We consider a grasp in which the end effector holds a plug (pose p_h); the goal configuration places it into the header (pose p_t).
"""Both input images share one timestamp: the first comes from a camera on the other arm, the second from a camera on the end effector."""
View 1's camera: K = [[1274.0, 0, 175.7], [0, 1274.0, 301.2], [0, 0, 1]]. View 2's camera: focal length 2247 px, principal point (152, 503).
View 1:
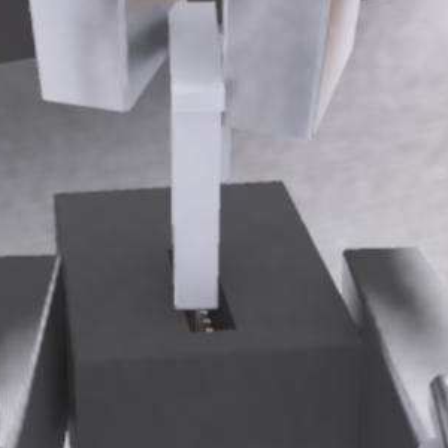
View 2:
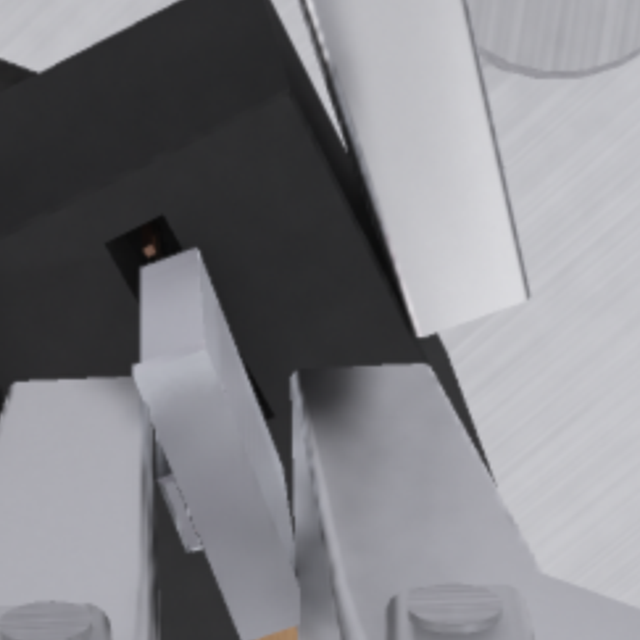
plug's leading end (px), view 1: (193, 259)
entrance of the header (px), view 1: (199, 287)
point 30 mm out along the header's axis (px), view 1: (202, 28)
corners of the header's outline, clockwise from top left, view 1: (166, 249), (208, 247), (237, 329), (190, 332)
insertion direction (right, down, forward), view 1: [0.00, 0.87, 0.49]
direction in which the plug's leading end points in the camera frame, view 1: [0.00, 0.79, 0.61]
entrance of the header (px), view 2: (191, 332)
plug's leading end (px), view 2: (213, 368)
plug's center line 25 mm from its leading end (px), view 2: (223, 491)
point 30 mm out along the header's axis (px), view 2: (221, 530)
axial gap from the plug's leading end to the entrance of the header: 2.4 mm
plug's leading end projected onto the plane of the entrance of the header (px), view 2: (210, 354)
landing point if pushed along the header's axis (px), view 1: (192, 277)
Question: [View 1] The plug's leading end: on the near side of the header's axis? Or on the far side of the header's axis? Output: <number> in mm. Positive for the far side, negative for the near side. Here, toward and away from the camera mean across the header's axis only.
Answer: 2.3
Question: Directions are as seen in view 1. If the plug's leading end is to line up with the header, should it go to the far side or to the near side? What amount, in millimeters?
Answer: near side, 2.3 mm
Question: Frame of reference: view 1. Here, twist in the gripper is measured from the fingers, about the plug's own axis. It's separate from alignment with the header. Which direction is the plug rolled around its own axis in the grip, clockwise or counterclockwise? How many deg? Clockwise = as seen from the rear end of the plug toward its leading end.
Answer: counterclockwise, 18 degrees
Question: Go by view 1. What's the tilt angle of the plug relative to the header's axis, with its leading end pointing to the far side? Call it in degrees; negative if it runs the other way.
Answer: 8
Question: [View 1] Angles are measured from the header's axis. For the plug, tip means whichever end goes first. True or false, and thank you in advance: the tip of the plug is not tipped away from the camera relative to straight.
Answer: False
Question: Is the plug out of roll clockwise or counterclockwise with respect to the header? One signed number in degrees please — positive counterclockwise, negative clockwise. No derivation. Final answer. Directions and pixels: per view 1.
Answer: -6
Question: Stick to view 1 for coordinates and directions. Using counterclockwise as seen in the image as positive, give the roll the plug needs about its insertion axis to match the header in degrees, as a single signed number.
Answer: 6
